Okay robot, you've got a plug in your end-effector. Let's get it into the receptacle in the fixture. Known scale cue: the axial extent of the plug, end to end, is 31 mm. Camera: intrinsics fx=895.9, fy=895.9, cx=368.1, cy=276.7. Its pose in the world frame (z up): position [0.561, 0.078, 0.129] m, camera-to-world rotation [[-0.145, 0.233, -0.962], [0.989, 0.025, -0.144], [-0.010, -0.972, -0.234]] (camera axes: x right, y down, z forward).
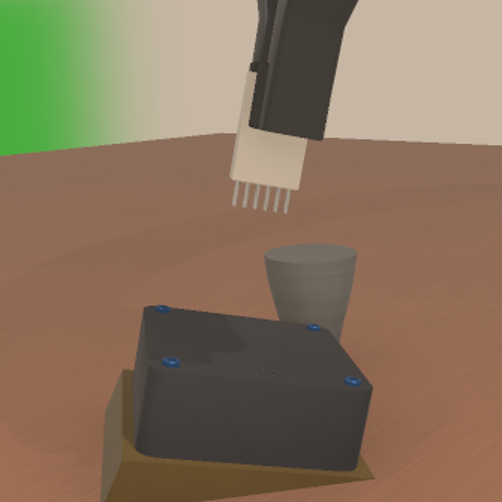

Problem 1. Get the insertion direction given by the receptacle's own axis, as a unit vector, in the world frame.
[0.08, -0.19, -0.98]
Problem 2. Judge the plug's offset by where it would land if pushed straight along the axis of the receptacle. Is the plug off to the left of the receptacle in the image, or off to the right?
It's off to the left.
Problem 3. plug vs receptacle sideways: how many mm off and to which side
4.0 mm, left
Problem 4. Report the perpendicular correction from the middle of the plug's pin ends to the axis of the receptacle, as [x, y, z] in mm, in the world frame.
[-3.6, 3.1, -0.9]
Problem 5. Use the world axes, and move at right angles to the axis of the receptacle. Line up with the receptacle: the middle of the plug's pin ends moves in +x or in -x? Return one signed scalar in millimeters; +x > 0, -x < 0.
-3.6
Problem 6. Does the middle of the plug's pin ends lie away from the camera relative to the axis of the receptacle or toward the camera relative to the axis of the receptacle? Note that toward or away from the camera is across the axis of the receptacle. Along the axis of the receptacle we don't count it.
toward
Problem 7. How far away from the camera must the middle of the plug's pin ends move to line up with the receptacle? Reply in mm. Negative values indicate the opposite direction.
+2.8
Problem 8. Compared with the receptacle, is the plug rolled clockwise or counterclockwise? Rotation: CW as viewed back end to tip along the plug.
counterclockwise
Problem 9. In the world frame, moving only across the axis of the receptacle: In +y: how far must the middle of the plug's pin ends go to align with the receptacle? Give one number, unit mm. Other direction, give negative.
+3.1
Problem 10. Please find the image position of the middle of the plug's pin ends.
(259,209)
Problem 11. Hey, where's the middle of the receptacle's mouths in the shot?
(248,369)
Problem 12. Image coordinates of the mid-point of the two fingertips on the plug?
(280,132)
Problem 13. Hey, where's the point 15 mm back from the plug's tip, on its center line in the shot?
(270,147)
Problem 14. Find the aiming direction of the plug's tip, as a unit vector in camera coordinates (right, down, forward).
[-0.19, 0.96, 0.20]
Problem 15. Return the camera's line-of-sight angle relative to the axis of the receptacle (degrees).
73 degrees
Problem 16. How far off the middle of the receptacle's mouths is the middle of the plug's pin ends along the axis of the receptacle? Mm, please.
40.9 mm
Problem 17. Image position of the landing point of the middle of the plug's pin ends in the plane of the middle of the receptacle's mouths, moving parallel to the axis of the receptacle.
(231,370)
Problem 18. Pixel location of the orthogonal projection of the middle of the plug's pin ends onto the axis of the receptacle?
(276,210)
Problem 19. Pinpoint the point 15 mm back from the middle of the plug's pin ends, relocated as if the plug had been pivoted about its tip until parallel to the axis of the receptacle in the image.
(270,147)
